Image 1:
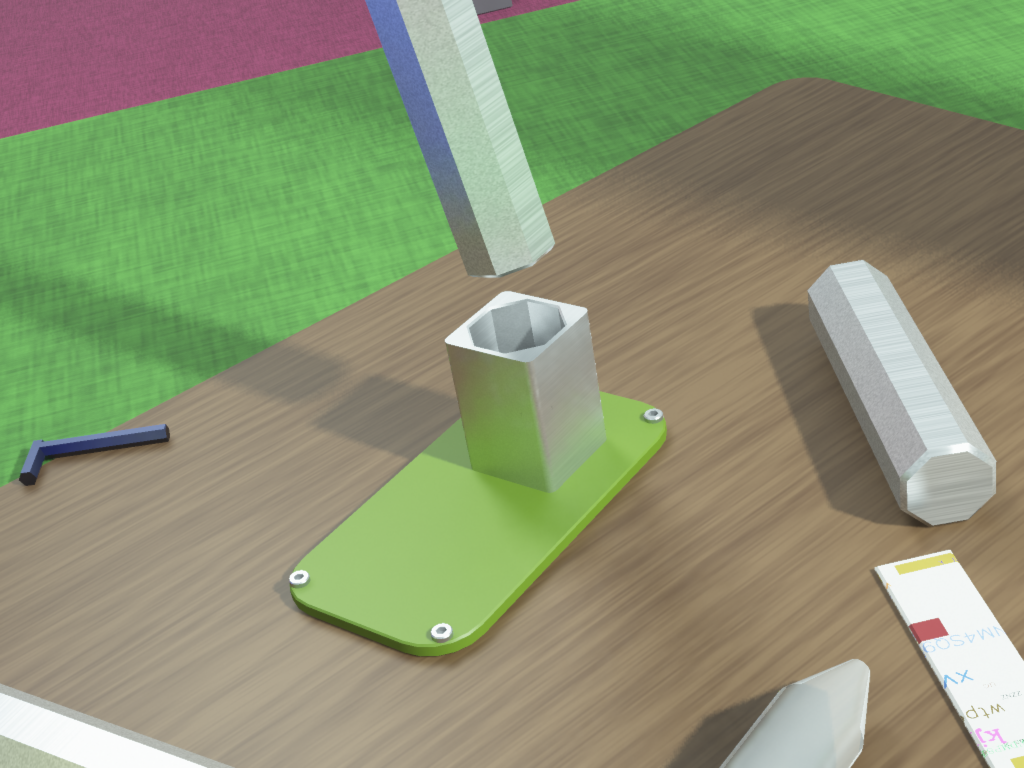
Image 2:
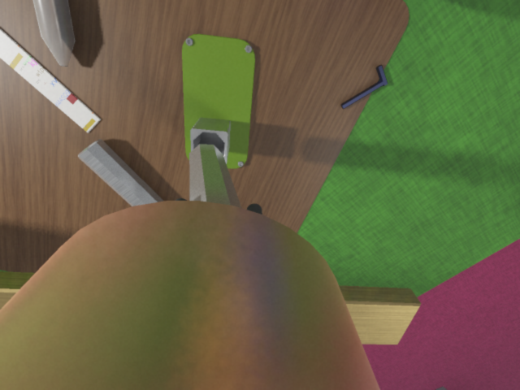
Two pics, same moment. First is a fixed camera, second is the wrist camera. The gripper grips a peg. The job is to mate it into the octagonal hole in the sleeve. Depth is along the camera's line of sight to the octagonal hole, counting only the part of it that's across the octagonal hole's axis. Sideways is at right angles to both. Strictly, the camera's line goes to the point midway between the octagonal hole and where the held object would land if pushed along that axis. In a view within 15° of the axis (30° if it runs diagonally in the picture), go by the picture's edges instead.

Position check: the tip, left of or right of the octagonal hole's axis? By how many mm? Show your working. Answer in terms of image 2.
Tip at x=206, y=159, octagonal hole at x=209, y=148
Gap along the axis ≈ 16.7 mm
Pushed straight in, it lands at x=209, y=151
Its miss has a component of 1.4 px right
Scale that way ≈ 1.48 px/mm
Offset = 1.4 / 1.48 = 0.9 mm
Answer: Right, 0.9 mm
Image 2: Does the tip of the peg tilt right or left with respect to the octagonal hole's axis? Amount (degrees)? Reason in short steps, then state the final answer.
Tip at x=206, y=159
50 mm back along its center line: x=212, y=193
If it were straight, that would be at x=192, y=195
The difference has a component of 17.4 px right
At about 2.11 px/mm, that's 17.4 / 2.11 = 8.2 mm
Its back end leans asin(8.2 / 50) = 9° that way, so its tip points left
Answer: Left, 9°
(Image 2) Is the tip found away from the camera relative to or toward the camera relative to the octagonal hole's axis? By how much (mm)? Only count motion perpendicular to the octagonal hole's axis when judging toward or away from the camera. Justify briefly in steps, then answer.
Image 2: tip at x=206, y=159, octagonal hole at x=209, y=148
Image 1: tip at x=510, y=257, octagonal hole at x=516, y=325
Let g be the gap along the axis, d the offset away from image 2's camera, and s the offset to the right in image 2
s ≈ 1.0 mm
In image 2 it looks 7.6 mm out along the axis: 0.33 g + 0.94 d - 0.01 s = 7.6
In image 1 it looks 15.4 mm out along the axis: 0.86 g + 0.25 d + 0.44 s = 15.4
Solving: g = 16.8 mm, d = 2.2 mm
Answer: Away, 2.2 mm
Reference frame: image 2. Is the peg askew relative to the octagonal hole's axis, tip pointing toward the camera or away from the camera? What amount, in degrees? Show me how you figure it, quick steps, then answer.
Tip at x=206, y=159
50 mm back along its center line: x=212, y=193
If it were straight, that would be at x=192, y=195
The difference has a component of 7.7 px toward the camera
At about 1.81 px/mm, that's 7.7 / 1.81 = 4.3 mm
Its back end leans asin(4.3 / 50) = 5° that way, so its tip points away from the camera
Answer: Away, 5°
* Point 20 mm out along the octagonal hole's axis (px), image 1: x=502, y=249
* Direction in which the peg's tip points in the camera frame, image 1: [0.31, 0.84, 0.44]
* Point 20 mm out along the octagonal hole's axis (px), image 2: x=205, y=157
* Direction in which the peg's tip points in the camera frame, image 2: [-0.24, -0.47, 0.85]
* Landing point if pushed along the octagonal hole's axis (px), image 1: x=521, y=320
